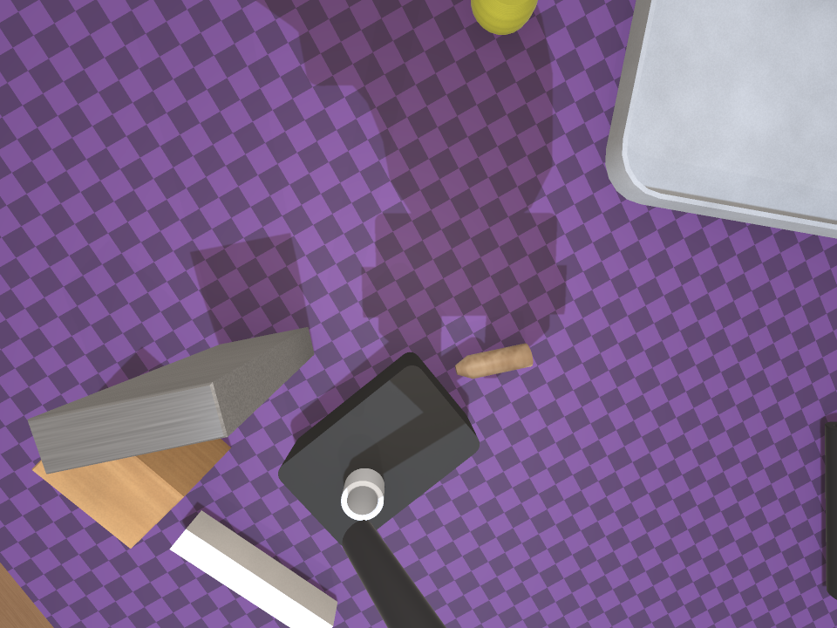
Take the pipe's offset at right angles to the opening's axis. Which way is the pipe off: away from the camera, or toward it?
away
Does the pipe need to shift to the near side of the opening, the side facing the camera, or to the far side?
near
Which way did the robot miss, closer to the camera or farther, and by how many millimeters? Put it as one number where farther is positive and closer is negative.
+2.8 mm
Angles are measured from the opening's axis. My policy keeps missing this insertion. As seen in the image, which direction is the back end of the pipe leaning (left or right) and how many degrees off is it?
Right, 31 degrees
